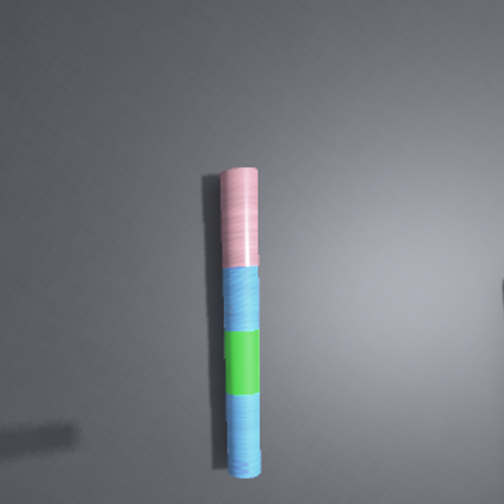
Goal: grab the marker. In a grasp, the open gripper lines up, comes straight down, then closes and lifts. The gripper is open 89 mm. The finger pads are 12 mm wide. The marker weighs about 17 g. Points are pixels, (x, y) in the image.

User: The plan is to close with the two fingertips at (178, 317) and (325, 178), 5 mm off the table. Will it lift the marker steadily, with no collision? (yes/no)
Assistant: yes
